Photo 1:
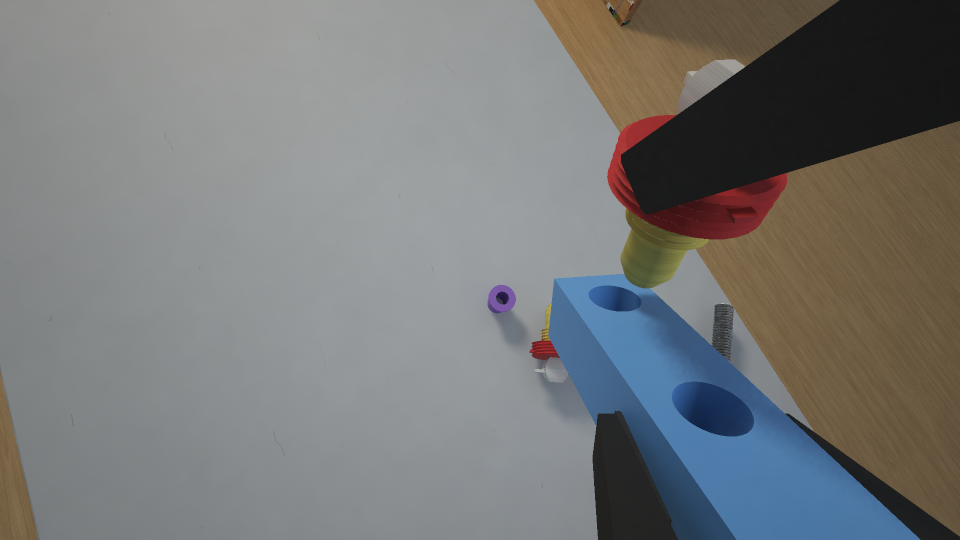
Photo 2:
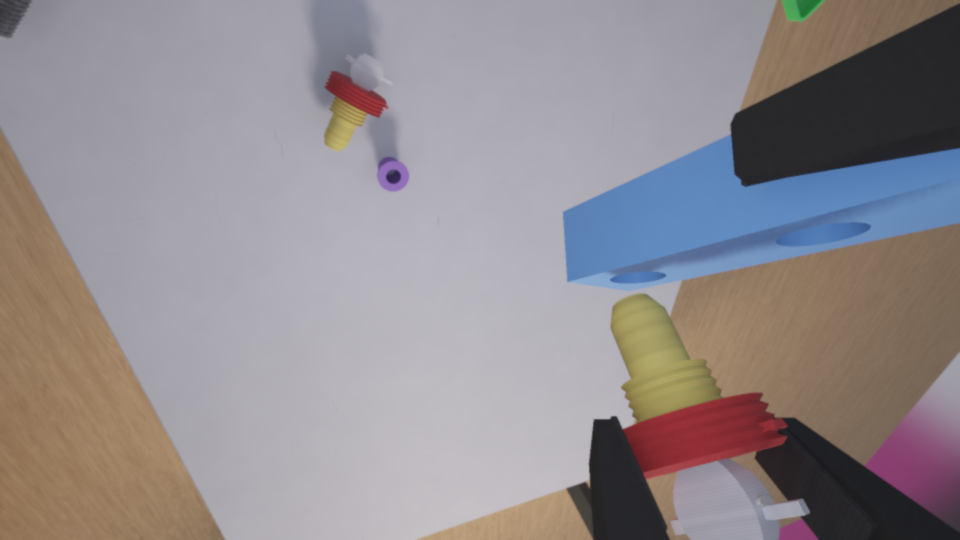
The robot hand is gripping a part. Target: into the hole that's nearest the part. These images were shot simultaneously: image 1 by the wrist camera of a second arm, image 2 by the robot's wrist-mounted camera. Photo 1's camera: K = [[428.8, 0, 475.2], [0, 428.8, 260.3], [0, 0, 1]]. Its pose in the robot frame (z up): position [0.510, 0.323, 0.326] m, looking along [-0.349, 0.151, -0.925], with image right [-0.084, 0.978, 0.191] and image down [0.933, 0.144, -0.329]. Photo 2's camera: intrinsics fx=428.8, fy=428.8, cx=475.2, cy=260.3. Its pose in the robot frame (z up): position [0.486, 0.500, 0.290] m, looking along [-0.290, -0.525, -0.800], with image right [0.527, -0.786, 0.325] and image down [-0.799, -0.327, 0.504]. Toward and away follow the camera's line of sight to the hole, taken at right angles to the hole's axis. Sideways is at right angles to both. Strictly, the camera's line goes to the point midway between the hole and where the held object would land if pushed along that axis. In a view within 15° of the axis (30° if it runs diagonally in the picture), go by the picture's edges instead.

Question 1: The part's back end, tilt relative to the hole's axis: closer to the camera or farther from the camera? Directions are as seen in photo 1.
closer
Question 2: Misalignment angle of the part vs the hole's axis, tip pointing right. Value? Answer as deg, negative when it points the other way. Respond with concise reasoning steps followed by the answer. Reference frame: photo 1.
Tip at (641, 275)
50 mm back along its center line: (711, 129)
If it were straight, that would be at (676, 106)
The difference has a component of 35.6 px right
At about 4.46 px/mm, that's 35.6 / 4.46 = 8.0 mm
Its back end leans asin(8.0 / 50) = 9° that way, so its tip points left
Final answer: -9
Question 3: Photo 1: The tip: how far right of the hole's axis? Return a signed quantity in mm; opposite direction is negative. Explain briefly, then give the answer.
Tip at (641, 275), hole at (614, 297)
Gap along the axis ≈ 8.5 mm
Pushed straight in, it lands at (636, 298)
Its miss has a component of 22.1 px right
Scale that way ≈ 3.3 px/mm
Offset = 22.1 / 3.3 = 6.7 mm
Final answer: 6.7
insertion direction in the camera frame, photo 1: [-0.01, 0.90, 0.43]
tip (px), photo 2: (630, 302)
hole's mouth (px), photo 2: (637, 278)
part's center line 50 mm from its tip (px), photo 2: (714, 490)
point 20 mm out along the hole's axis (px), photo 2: (644, 343)
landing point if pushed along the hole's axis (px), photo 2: (627, 274)
